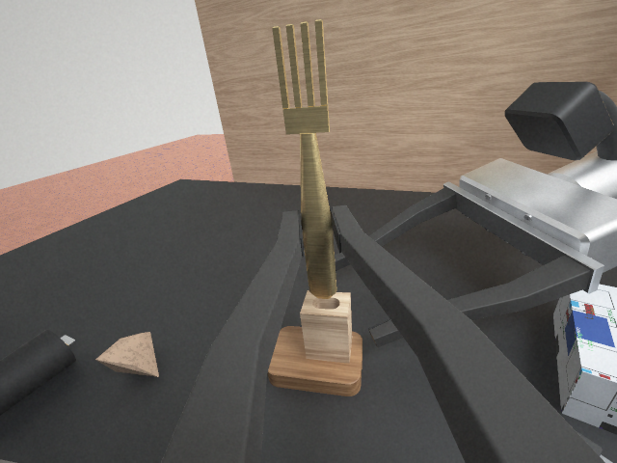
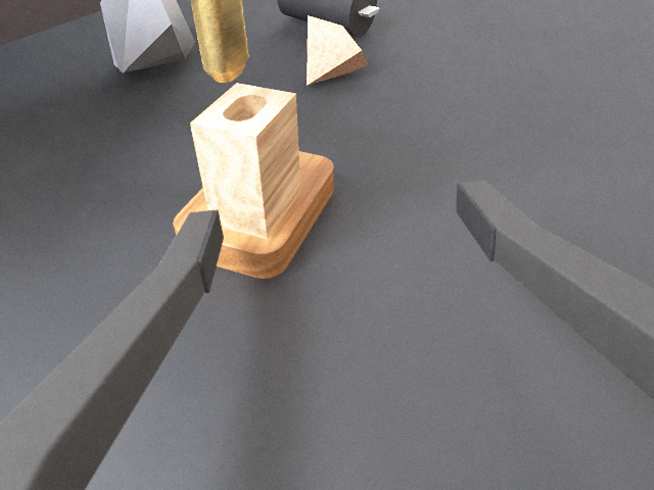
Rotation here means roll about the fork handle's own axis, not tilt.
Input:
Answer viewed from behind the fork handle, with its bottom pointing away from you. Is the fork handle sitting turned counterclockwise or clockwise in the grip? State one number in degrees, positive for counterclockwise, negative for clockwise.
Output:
-18
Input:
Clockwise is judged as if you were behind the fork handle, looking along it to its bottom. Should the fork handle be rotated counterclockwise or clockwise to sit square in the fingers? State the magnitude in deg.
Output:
Counterclockwise, 18°
